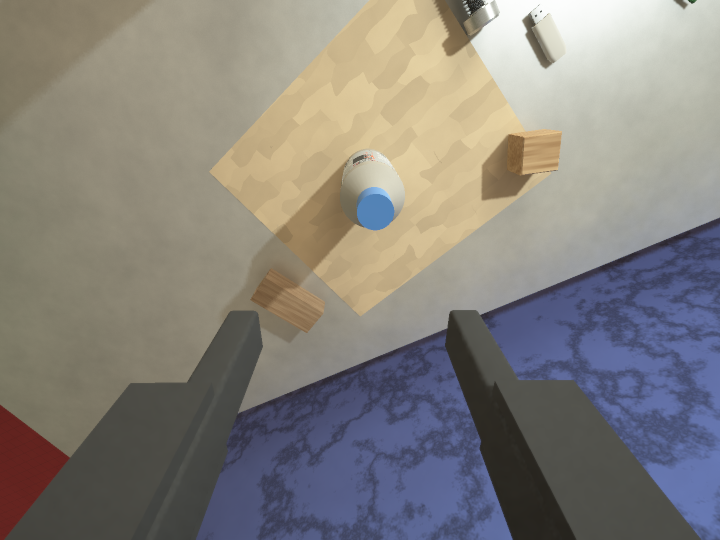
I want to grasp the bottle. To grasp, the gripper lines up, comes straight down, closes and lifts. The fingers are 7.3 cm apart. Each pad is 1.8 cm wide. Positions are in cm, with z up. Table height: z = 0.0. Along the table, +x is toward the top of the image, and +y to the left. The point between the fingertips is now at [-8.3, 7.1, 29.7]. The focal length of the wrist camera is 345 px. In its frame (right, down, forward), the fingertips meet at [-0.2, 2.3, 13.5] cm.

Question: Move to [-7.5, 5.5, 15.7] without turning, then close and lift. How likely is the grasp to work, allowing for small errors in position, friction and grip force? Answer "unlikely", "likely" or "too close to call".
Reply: too close to call
